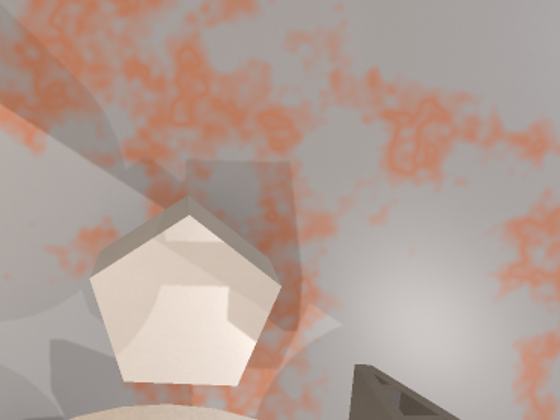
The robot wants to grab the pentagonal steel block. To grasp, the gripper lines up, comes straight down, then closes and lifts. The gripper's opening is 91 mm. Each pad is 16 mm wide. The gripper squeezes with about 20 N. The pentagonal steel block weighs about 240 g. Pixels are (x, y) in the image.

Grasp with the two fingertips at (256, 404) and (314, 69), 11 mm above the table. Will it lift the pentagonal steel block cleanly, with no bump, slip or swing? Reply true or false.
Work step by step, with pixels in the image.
Way in: clear.
The fingers overlap it by 10 mm from their tips.
They meet a corner or a slope.
That's too steep for friction to hold.
Answer: false
